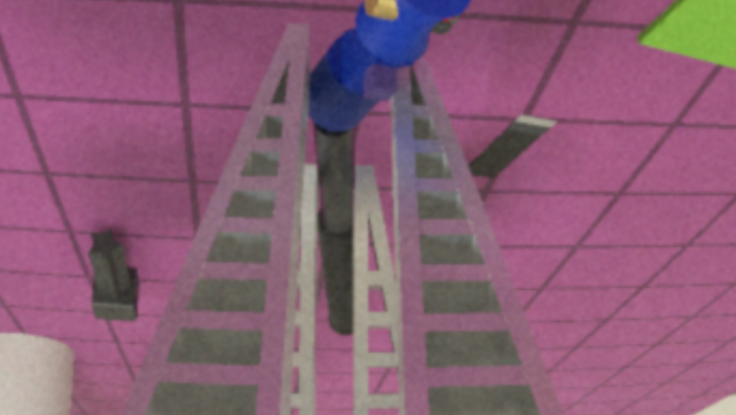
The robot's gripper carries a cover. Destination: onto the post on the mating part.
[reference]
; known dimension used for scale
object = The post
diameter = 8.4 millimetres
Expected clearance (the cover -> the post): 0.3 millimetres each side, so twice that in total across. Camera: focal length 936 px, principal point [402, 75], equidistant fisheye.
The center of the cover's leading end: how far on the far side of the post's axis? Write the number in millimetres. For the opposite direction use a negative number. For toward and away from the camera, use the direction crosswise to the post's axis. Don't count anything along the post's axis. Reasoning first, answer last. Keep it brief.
Leading end at [333, 100], post at [333, 117]
Gap along the axis ≈ 7.2 mm
Pushed straight on, it lands at [334, 117]
Its miss has a component of 0.0 px away from the camera
Scale that way ≈ 4.6 px/mm
Offset = 0.0 / 4.6 = 0.0 mm
Answer: 0.0
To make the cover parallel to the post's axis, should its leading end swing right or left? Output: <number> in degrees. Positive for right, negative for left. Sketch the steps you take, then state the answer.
Leading end at [333, 100]
30 mm back along its center line: [397, 22]
If it were straight, that would be at [329, 13]
The difference has a component of 68.6 px right
At about 6.23 px/mm, that's 68.6 / 6.23 = 11.0 mm
Its back end leans asin(11.0 / 30) = 22° that way, so its leading end points left
Answer: +22
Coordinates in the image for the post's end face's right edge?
[355, 116]
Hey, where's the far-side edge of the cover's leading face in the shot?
[332, 69]
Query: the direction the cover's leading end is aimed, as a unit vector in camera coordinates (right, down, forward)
[-0.41, 0.44, 0.80]
